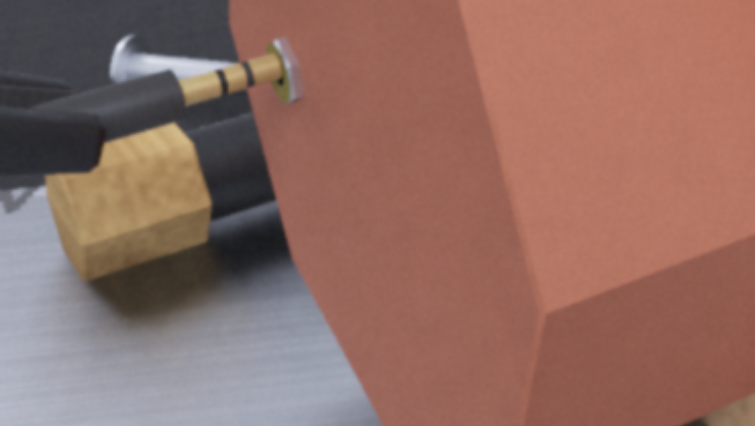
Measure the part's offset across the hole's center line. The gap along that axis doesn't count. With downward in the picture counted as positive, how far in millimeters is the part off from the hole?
-1 mm

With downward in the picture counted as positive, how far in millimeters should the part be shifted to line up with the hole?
+1 mm

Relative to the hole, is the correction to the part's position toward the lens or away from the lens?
Away from the lens
